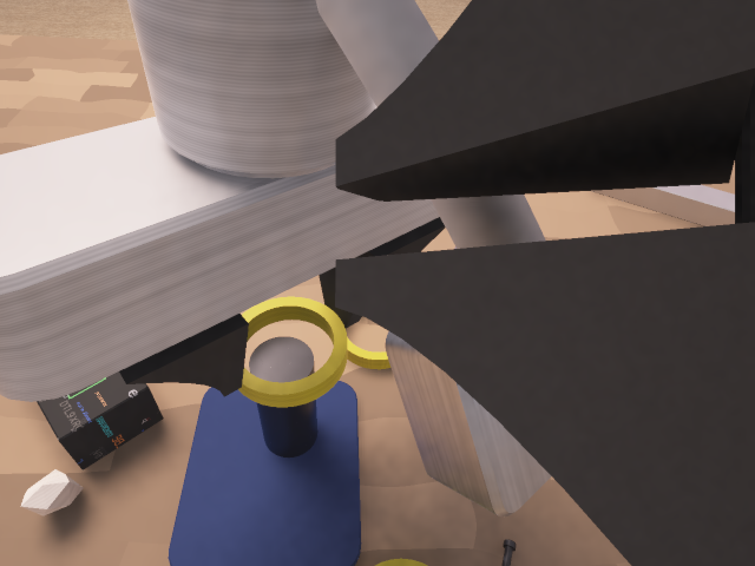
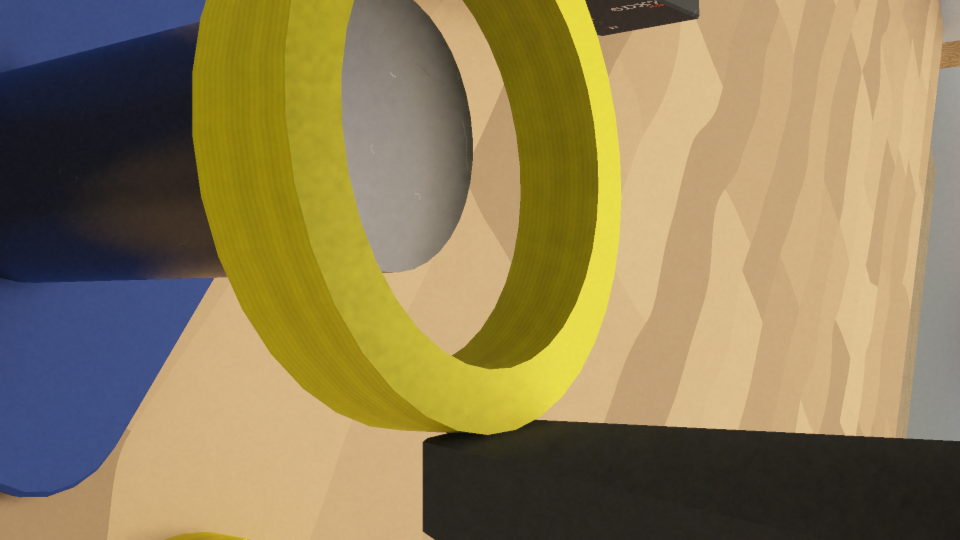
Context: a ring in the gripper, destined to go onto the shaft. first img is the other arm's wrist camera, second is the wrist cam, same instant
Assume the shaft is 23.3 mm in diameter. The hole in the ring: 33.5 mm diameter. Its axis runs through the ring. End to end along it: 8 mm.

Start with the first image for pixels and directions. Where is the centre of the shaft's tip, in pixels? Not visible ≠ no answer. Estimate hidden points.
(281, 361)
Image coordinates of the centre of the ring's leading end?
(288, 355)
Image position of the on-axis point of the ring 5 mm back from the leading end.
(286, 347)
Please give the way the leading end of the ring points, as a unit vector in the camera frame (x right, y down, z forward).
[-0.02, 0.68, 0.73]
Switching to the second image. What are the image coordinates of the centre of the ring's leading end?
(409, 155)
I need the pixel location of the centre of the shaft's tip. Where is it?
(391, 128)
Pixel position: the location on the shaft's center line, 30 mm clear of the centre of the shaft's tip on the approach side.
(760, 77)
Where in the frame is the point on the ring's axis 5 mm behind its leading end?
(460, 147)
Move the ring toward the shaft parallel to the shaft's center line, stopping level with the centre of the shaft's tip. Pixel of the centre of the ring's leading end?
(386, 158)
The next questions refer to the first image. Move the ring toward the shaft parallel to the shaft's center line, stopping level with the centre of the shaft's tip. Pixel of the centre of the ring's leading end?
(288, 359)
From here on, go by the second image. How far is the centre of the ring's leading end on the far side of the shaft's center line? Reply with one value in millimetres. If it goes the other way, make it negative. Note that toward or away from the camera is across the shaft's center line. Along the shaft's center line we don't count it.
-1
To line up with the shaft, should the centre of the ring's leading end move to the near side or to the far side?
Far side
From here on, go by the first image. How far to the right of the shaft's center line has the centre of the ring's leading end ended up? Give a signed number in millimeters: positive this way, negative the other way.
3
